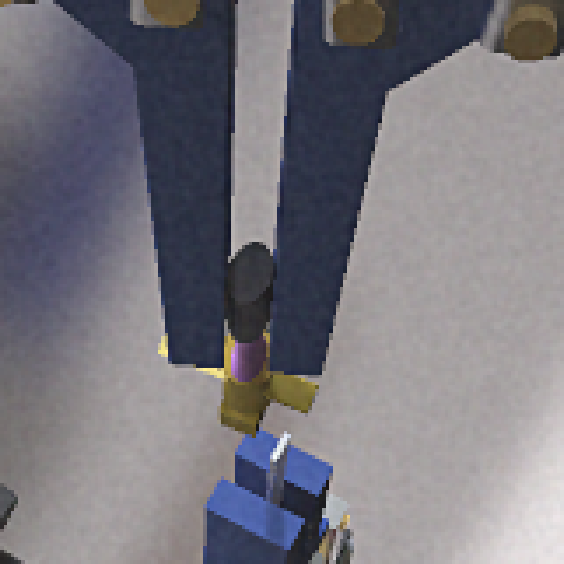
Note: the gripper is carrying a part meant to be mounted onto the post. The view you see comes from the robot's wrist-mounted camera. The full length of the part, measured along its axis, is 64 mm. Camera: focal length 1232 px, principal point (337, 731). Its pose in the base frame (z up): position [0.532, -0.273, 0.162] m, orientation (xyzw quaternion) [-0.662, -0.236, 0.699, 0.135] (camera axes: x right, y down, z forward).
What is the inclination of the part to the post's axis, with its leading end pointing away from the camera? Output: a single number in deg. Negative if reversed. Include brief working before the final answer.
If it were straight, the part would be seen about 26° from end-on
It's seen about 14° from end-on
Its tail end leans 26 - 14 = 12° closer to the camera, so its leading end points farther from the camera
So: 12
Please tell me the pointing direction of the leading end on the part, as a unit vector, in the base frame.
[-0.98, -0.17, 0.09]
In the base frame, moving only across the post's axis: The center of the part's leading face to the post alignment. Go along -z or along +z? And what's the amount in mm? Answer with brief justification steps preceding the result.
Move right ≈ 6.4 mm, along [-0.16, 0.41, -0.90]
Move farther from the camera ≈ -2.6 mm, along [-0.32, 0.84, 0.43]
z: 6.4 × -0.9 + -2.6 × 0.43 = -6.9 mm
So: -z, 6.9 mm
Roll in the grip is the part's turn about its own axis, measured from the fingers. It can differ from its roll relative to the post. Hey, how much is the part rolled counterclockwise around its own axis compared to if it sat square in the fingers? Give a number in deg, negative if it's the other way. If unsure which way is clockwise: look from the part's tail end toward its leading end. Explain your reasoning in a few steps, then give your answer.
Across its leading end, its midline runs from (230, 394) to (266, 408)
Square in the fingers, that would run from (229, 400) to (267, 403)
So it's rolled about 18° clockwise
So: -18
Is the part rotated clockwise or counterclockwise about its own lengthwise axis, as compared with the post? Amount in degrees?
Counterclockwise, 7°
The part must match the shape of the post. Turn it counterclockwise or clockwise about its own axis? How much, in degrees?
Clockwise, 7°
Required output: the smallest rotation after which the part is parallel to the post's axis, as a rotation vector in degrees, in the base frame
[2, -5, 11]
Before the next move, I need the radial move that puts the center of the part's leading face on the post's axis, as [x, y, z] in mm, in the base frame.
[-0.2, 0.4, -6.9]
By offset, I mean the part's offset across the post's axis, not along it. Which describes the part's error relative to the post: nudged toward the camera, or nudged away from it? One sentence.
It's nudged away from the camera.
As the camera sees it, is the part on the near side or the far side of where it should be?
the far side
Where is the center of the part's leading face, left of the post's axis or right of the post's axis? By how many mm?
Left, 6.4 mm
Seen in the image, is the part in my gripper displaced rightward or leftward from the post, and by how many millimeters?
Leftward, 6.4 mm
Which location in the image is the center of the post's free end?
(280, 446)
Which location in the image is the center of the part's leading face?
(248, 401)
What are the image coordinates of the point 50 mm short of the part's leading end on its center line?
(249, 308)
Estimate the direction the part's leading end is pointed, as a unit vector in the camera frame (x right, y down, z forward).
[-0.07, -0.02, 1.00]
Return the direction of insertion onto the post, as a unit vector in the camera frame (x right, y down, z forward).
[-0.10, 0.19, 0.98]
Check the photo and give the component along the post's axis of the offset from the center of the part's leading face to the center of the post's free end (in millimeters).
11.2 mm
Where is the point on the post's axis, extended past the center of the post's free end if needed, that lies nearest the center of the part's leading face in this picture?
(284, 419)
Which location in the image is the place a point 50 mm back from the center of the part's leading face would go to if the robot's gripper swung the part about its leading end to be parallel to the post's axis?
(258, 233)
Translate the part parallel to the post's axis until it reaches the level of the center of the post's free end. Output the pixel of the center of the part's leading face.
(246, 429)
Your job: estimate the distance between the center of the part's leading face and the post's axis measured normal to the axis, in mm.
6.9 mm
